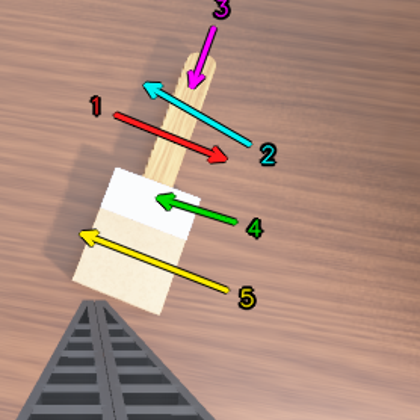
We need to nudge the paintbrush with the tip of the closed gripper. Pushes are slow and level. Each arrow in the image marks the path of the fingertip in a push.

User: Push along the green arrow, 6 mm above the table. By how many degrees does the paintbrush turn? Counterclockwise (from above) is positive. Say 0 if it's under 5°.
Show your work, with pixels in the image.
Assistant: The push goes from (234, 222) to (159, 198).
In the image, it goes mostly left.
The center of mass is at (151, 196).
The push's line passes through the center of mass.
Pushing left, through the center of mass, slides it with almost no turn.
Answer: 0
